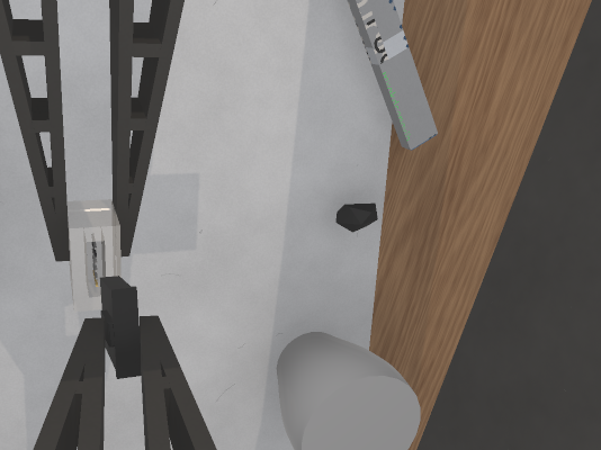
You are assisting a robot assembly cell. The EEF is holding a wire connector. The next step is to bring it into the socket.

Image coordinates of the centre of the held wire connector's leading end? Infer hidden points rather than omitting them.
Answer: (111, 310)

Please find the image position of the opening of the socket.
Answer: (96, 269)

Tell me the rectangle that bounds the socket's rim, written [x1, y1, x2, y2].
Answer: [86, 240, 106, 297]

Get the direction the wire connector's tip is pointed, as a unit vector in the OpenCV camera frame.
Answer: [-0.29, -0.06, 0.96]

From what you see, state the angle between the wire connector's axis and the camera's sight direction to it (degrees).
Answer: 12°

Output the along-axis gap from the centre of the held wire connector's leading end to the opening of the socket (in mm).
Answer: 24.2 mm

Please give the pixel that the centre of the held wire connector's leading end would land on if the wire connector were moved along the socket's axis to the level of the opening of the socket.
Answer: (102, 269)

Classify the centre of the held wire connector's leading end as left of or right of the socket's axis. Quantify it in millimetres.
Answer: right, 1.6 mm

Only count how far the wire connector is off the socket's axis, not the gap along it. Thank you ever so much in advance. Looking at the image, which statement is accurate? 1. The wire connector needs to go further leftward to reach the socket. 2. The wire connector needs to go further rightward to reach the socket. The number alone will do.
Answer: 1

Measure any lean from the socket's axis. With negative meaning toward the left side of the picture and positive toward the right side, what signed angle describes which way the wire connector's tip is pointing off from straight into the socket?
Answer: -4°

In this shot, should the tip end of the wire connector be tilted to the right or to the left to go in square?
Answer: It should be tilted to the right.

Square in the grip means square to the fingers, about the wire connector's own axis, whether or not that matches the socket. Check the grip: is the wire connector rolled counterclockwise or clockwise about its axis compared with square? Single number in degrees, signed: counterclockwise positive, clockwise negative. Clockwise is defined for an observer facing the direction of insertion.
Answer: 3

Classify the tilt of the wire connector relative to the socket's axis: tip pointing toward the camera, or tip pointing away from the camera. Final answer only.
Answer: away

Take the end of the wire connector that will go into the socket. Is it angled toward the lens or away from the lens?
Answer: Away from the lens
